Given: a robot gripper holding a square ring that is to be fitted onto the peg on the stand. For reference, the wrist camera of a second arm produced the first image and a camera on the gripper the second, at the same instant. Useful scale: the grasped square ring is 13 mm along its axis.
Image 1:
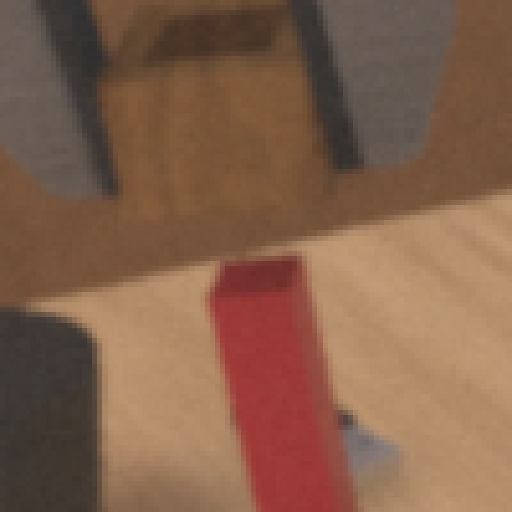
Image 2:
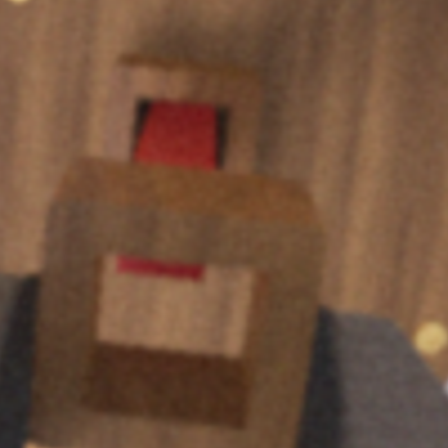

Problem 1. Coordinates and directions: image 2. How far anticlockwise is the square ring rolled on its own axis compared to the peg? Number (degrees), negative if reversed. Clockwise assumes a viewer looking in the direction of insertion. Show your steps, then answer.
Across its leading end, its midline runs from (60, 267) to (294, 293)
Matched to the peg, that would run from (60, 267) to (294, 293)
So it's rolled about 0°
Final answer: 0
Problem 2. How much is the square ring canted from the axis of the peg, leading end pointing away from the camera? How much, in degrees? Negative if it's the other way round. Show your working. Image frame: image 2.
Leading end at (177, 281)
10 mm back along its center line: (174, 326)
If it were straight, that would be at (172, 325)
The difference has a component of 1.1 px further from the camera
At about 13.2 px/mm, that's 1.1 / 13.2 = 0.1 mm
Its tail end leans asin(0.1 / 10) = 1° that way, so its leading end points nearer to the camera
Final answer: -1
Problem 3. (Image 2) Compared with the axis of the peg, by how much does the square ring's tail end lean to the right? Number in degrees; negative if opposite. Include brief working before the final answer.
Leading end at (177, 281)
10 mm back along its center line: (174, 326)
If it were straight, that would be at (172, 325)
The difference has a component of 1.9 px to the right
At about 14.16 px/mm, that's 1.9 / 14.16 = 0.1 mm
Its tail end leans asin(0.1 / 10) = 1° that way, so its leading end points to the left
Final answer: 1
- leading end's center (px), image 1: (247, 170)
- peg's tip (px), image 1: (254, 275)
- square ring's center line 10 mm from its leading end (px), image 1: (225, 69)
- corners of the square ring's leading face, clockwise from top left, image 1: (169, 139), (361, 119), (331, 204), (126, 225)
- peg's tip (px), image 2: (164, 235)
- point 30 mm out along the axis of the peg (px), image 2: (142, 365)
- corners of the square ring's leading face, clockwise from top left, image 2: (70, 153), (310, 180), (277, 399), (51, 374)
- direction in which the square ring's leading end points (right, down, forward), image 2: [0.06, -0.20, 0.98]
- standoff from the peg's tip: 10.8 mm
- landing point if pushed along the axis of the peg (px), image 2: (181, 242)
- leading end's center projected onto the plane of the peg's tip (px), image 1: (270, 276)
